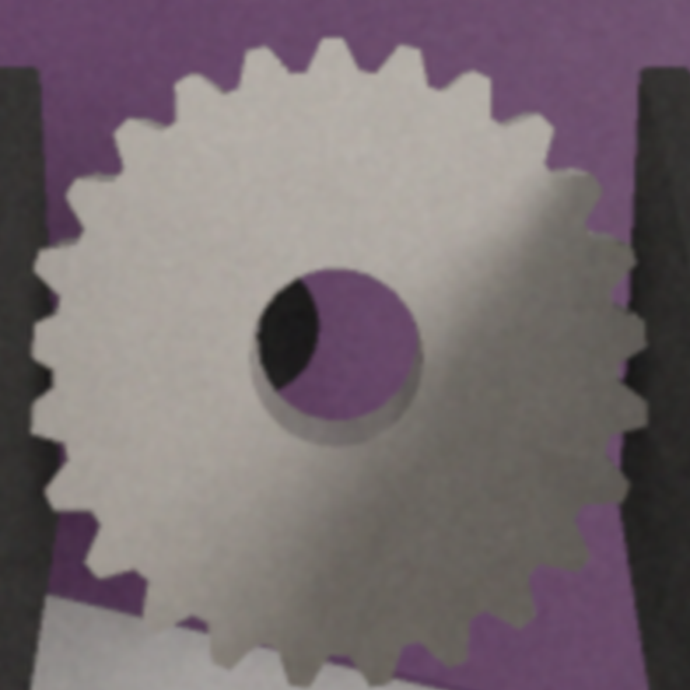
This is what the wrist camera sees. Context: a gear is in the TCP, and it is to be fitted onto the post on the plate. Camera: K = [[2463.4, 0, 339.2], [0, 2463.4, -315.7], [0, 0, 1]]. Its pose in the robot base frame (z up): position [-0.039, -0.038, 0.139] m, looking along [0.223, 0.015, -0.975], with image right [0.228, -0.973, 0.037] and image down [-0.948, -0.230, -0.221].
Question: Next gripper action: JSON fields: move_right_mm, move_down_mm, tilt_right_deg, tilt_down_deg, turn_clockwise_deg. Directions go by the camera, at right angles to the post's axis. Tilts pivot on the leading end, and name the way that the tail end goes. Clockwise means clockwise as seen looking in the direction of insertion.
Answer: {"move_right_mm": -3.1, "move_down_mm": -0.1, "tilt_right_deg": 2, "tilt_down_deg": -3, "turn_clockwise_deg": 0}

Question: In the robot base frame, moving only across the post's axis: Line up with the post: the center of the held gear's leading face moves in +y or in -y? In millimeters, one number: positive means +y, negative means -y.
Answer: 3.0

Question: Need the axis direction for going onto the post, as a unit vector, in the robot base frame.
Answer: [0.00, 0.00, -1.00]

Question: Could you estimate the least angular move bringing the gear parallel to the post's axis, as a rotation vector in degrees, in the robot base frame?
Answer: [1, 3, 0]

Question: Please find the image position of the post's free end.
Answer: [253, 326]

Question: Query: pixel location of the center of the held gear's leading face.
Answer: [336, 337]

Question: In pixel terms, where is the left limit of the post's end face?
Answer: [186, 326]

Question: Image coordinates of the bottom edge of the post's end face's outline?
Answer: [252, 395]

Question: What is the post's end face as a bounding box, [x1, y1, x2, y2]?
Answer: [187, 258, 319, 395]

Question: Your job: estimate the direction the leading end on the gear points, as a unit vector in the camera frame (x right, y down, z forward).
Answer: [0.00, 0.17, 0.99]

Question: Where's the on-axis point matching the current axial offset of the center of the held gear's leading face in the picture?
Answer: [254, 335]

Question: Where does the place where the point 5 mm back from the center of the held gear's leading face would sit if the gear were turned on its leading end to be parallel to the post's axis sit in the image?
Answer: [341, 342]

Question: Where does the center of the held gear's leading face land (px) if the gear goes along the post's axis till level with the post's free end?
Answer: [328, 329]
